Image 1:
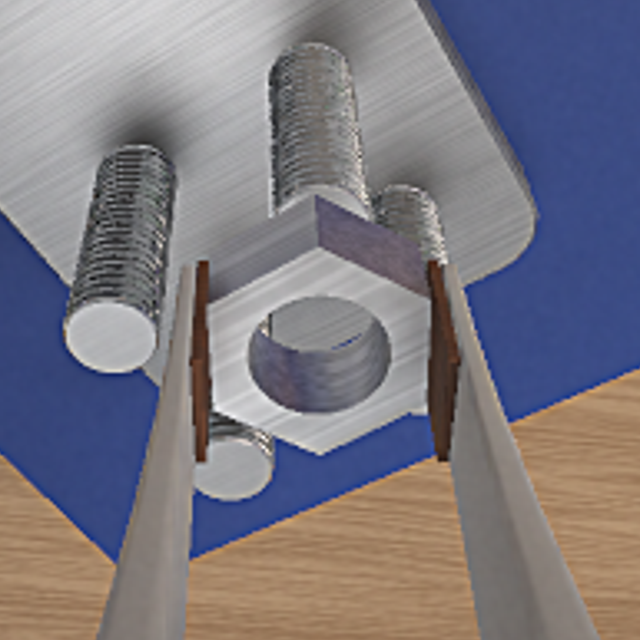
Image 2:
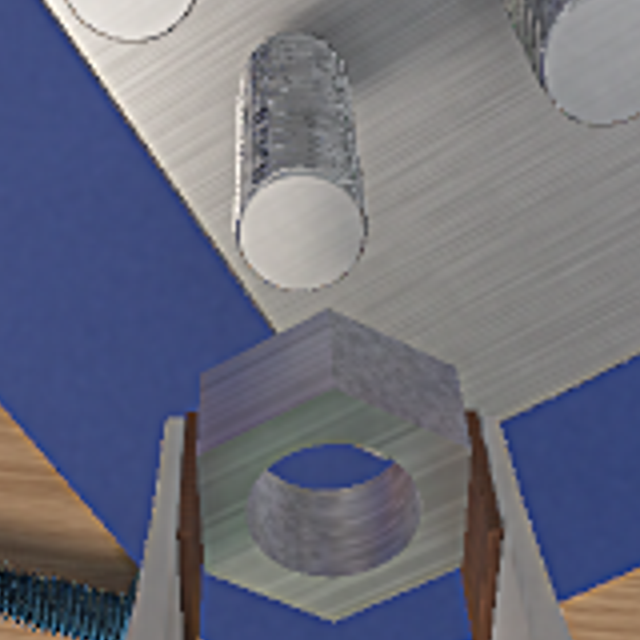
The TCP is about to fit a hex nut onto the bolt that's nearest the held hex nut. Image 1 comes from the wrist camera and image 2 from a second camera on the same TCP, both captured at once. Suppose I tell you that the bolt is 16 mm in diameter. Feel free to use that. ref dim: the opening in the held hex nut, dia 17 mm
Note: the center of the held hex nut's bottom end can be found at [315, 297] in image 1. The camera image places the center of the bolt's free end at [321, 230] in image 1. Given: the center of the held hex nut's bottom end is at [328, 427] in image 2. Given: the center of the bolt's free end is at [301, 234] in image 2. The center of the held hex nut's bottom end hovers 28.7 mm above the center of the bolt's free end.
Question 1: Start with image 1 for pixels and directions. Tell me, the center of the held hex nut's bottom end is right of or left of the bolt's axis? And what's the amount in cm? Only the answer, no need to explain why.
left, 0.16 cm

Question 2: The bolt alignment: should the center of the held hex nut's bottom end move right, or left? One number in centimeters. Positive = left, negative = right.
-0.16

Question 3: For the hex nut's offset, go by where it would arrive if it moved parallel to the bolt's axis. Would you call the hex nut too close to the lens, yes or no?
Yes

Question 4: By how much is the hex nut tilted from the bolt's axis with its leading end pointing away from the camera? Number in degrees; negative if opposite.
5

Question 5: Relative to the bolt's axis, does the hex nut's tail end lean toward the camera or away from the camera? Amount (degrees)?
toward, 5°
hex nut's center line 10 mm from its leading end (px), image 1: [318, 340]
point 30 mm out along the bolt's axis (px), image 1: [331, 354]
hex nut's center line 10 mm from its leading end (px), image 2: [332, 489]
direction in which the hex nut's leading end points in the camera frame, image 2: [-0.01, -0.64, 0.77]
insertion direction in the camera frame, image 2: [0.00, -0.58, 0.82]
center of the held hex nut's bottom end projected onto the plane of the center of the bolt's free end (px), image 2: [319, 298]
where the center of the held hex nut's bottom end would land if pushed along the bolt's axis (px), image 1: [307, 182]
